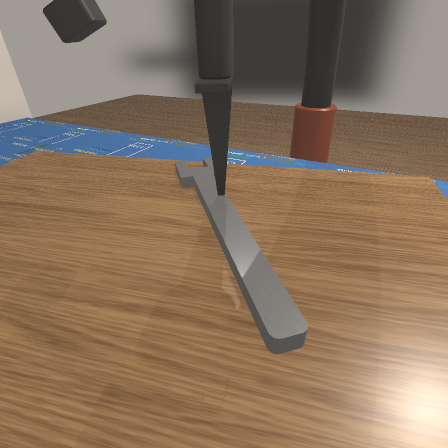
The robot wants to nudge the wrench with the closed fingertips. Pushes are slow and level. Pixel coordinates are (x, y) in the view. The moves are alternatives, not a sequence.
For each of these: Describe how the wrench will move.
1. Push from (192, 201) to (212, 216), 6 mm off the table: It slides along with almost no turn.
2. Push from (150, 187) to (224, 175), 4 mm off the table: It slides, and turns clockwise by about 20° (seen from above).
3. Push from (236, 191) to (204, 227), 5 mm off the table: It slides along with almost no turn.
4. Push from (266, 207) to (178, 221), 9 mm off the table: It slides, and turns clockwise by about 25° (seen from above).
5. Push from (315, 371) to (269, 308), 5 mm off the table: It slides along with almost no turn.
